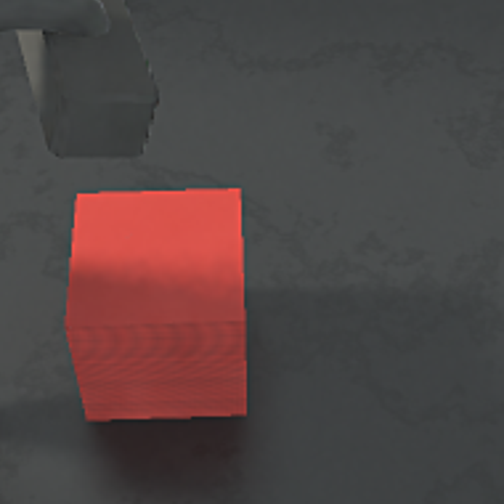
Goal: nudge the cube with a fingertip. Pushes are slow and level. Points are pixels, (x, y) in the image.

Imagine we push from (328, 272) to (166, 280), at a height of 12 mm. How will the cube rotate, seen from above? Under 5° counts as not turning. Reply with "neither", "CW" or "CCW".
CCW
